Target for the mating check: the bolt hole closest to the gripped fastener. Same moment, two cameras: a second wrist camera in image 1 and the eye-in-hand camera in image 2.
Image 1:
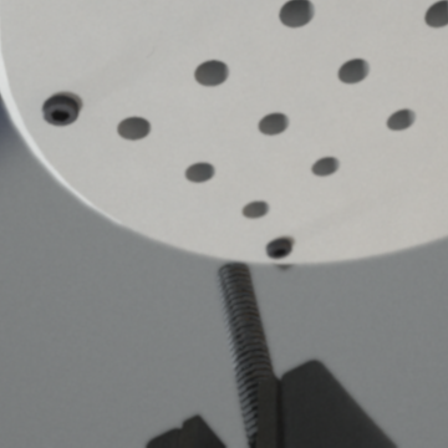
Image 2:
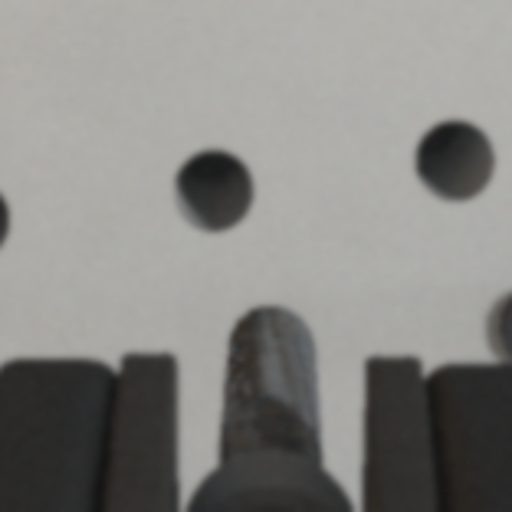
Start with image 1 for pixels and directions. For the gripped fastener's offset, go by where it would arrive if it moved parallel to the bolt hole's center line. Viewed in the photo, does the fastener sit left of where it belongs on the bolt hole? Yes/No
Yes
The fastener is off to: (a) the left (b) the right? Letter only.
a
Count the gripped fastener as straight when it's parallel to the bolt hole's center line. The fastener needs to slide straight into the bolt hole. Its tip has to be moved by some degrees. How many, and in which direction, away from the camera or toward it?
2 degrees, toward the camera.
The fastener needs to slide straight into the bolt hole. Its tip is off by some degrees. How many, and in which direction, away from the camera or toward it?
2 degrees, away from the camera.
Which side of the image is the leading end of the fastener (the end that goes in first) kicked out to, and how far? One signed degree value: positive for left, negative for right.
2°
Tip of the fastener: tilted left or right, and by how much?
Left by 2°
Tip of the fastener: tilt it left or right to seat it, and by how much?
Right by 2°
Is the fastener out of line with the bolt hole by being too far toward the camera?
No
